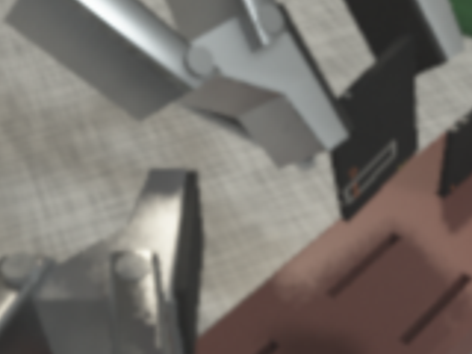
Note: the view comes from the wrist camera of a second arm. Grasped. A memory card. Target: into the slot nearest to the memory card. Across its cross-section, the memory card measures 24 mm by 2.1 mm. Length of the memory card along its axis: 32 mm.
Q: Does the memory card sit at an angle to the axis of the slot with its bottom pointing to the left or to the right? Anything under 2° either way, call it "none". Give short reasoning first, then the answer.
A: Bottom at [380, 184]
30 mm back along its center line: [369, 80]
If it were straight, that would be at [389, 61]
The difference has a component of 18.7 px to the left
At about 5.47 px/mm, that's 18.7 / 5.47 = 3.4 mm
Its rear end leans asin(3.4 / 30) = 7° that way, so its bottom points to the right
Answer: right
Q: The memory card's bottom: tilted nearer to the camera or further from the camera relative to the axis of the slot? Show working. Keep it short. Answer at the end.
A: Bottom at [380, 184]
30 mm back along its center line: [369, 80]
If it were straight, that would be at [389, 61]
The difference has a component of 16.4 px nearer to the camera
At about 3.17 px/mm, that's 16.4 / 3.17 = 5.2 mm
Its rear end leans asin(5.2 / 30) = 10° that way, so its bottom points further from the camera
Answer: further
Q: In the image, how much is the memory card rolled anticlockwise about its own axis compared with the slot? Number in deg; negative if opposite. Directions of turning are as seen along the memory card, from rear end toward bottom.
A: -1
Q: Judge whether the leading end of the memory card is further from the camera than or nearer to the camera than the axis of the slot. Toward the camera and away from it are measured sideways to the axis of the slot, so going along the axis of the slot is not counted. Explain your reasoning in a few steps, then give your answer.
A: Bottom at [380, 184], slot at [363, 263]
Gap along the axis ≈ 19.3 mm
Pushed straight in, it lands at [376, 248]
Its miss has a component of 15.9 px further from the camera
Scale that way ≈ 3.18 px/mm
Offset = 15.9 / 3.18 = 5.0 mm
Answer: further
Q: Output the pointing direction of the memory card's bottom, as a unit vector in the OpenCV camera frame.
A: [0.14, 0.51, 0.85]
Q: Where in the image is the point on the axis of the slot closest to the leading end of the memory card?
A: [367, 200]
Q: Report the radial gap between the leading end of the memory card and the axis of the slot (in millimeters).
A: 5.6 mm
